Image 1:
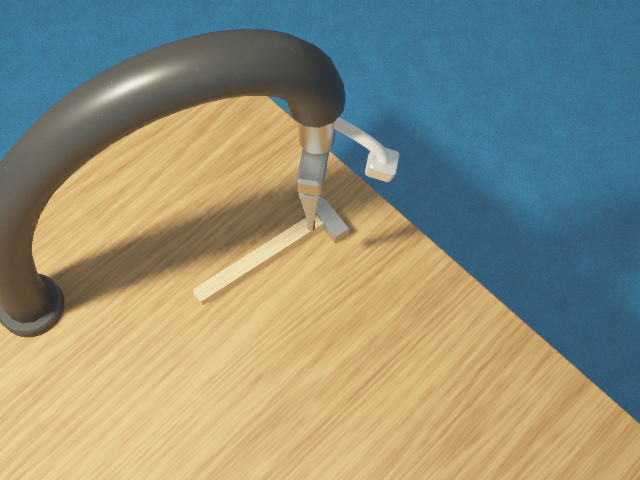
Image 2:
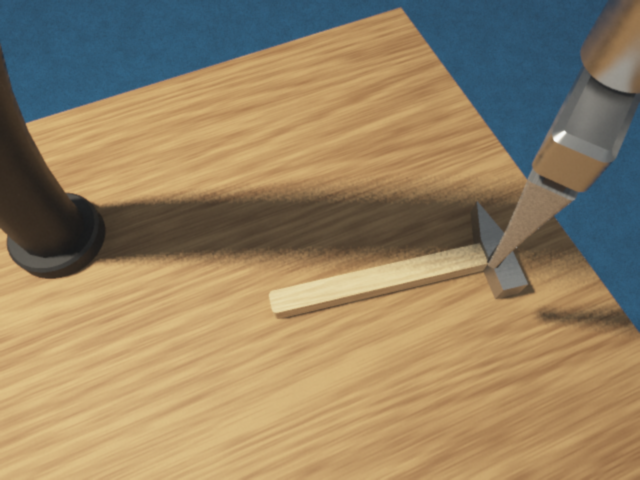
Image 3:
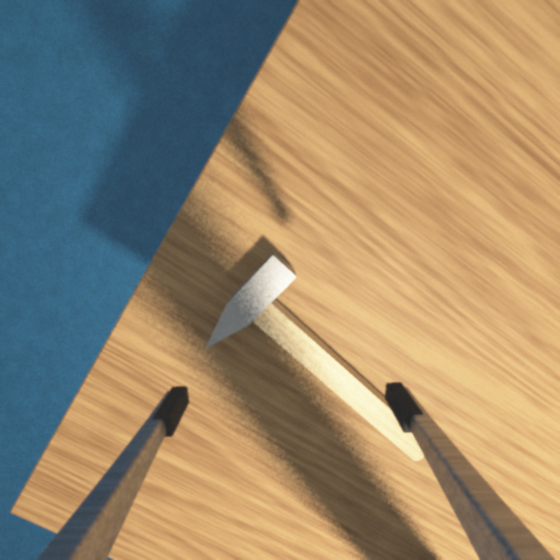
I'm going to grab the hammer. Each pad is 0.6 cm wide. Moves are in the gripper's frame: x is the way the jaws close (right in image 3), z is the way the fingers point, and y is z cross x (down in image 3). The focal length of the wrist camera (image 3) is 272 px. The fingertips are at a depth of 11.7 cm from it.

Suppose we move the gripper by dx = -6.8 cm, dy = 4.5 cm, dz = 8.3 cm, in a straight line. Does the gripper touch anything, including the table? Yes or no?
No

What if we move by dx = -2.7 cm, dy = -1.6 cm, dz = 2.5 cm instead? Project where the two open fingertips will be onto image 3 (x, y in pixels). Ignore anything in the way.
[148, 336] and [313, 333]

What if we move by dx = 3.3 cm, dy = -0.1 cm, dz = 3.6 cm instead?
[268, 350] and [420, 346]
